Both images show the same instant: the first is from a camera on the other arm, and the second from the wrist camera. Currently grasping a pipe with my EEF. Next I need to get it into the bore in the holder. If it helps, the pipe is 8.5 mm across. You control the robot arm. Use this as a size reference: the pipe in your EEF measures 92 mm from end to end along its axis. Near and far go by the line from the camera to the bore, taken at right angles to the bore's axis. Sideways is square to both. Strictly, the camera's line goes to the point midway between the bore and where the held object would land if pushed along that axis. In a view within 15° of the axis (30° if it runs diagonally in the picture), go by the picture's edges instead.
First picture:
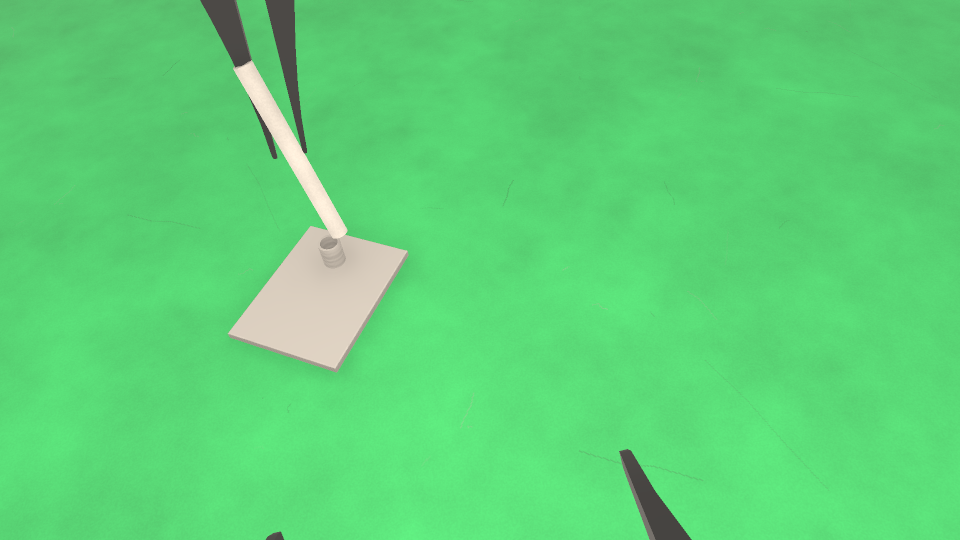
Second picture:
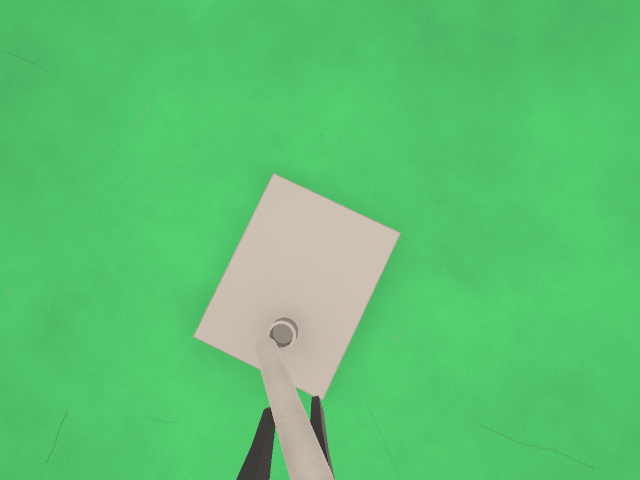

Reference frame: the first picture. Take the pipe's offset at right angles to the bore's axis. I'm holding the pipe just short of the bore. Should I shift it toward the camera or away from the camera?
I should shift it toward the camera.

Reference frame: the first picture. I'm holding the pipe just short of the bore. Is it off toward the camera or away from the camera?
It's off away from the camera.

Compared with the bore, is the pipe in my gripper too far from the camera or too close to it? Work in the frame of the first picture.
It's too far from the camera.

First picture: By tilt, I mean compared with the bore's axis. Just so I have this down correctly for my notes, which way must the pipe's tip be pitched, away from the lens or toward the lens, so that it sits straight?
Away

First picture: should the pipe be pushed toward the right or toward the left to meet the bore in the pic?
toward the left

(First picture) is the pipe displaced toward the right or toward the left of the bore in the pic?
toward the right

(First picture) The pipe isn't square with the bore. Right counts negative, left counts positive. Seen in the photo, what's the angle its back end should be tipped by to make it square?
-10°

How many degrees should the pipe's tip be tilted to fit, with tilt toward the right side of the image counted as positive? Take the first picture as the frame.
-10°

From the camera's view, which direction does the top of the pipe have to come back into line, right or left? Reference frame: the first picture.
Right
